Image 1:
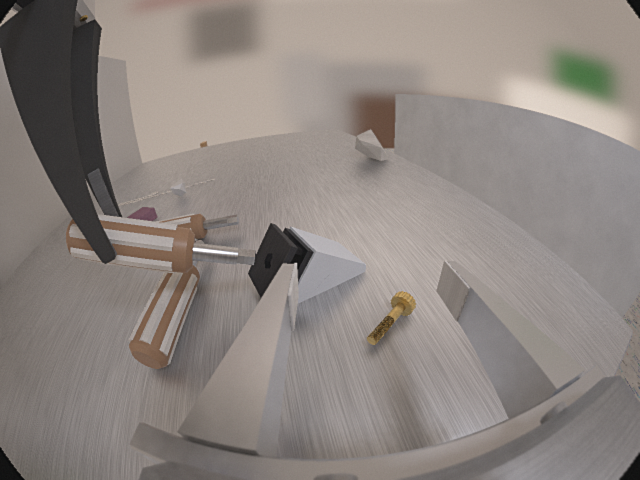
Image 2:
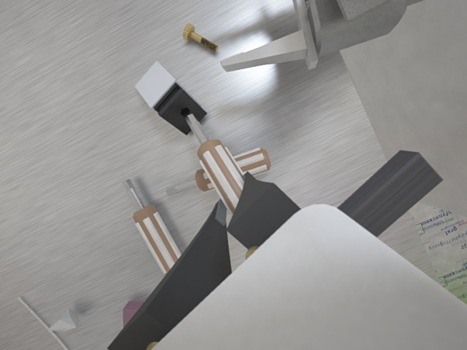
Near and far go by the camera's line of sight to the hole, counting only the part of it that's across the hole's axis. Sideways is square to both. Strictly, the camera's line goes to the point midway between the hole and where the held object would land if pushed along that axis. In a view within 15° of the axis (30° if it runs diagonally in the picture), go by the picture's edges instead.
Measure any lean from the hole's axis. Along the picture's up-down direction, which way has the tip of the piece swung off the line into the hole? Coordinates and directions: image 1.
Upward
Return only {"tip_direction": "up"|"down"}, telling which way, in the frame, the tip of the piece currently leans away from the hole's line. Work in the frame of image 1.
{"tip_direction": "up"}
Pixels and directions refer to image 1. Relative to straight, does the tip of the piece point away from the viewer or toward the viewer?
toward
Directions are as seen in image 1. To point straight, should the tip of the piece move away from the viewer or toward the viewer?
away
